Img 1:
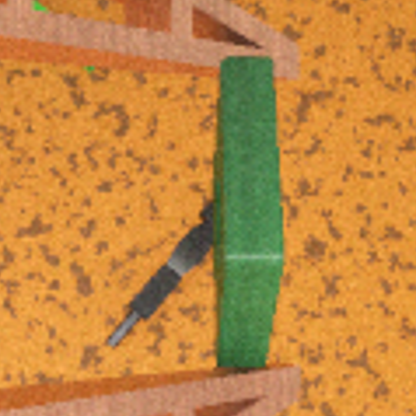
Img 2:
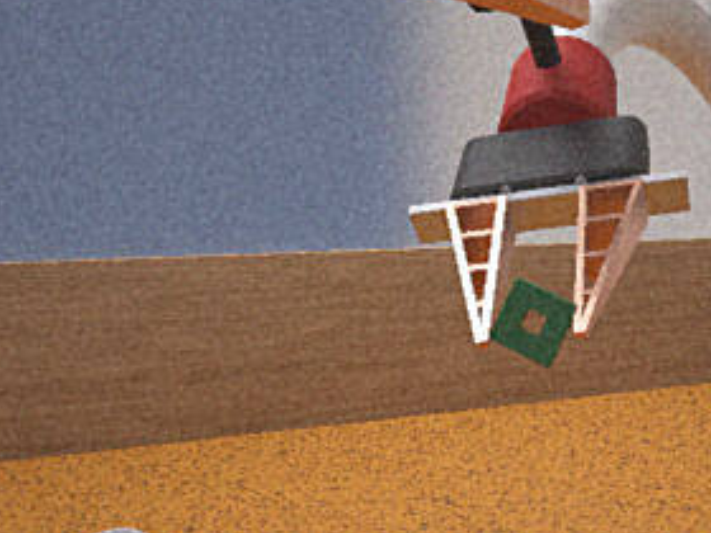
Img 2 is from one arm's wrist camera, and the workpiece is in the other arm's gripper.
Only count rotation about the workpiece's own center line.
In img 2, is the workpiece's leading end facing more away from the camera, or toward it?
Toward

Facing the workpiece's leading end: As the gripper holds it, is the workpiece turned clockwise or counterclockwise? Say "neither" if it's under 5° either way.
Clockwise

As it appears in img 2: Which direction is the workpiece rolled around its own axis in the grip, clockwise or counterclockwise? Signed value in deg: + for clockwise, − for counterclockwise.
+32

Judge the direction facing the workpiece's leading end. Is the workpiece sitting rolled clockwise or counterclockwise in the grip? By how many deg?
Clockwise, 32°

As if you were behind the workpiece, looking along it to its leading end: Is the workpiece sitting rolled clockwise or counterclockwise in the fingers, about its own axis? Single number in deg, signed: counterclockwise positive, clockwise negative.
+32
